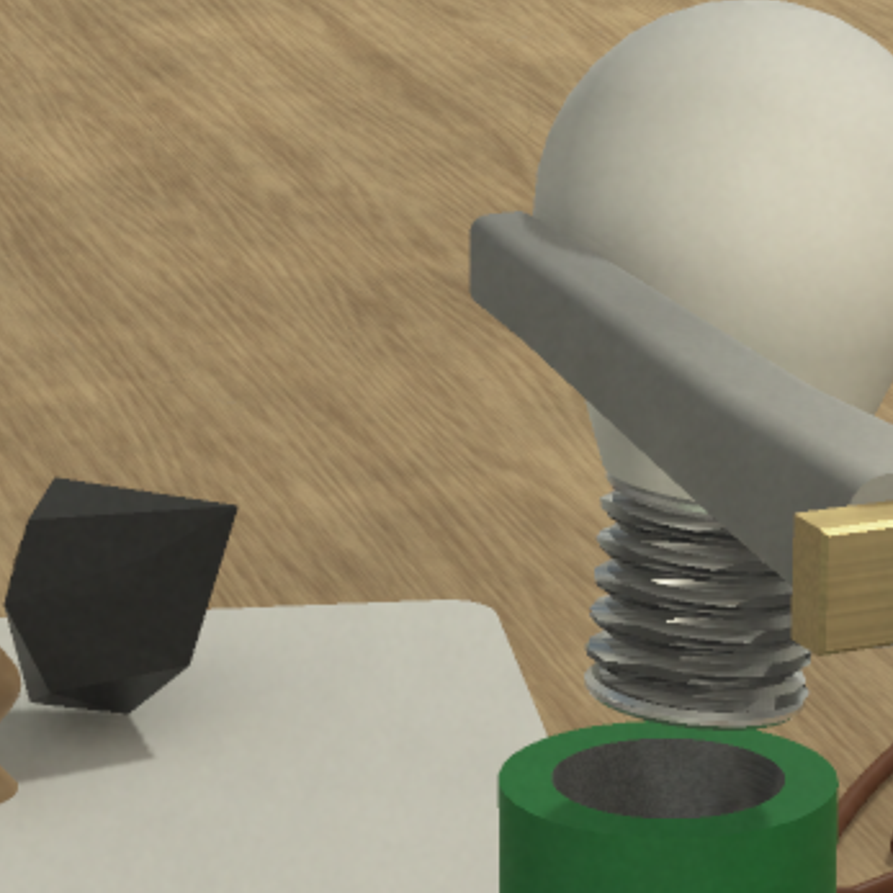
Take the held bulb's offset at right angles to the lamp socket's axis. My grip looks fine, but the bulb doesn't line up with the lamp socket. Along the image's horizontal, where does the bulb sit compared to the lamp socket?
To the right of it.

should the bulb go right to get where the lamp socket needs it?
no

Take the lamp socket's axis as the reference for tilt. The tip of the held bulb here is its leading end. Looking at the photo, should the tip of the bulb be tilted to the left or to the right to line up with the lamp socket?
To the right.

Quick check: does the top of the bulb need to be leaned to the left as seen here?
Yes.

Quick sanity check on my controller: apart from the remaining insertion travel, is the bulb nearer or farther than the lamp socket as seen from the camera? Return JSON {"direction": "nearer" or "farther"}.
{"direction": "nearer"}

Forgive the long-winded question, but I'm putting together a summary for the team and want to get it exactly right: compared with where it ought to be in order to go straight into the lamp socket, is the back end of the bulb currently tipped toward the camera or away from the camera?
Away
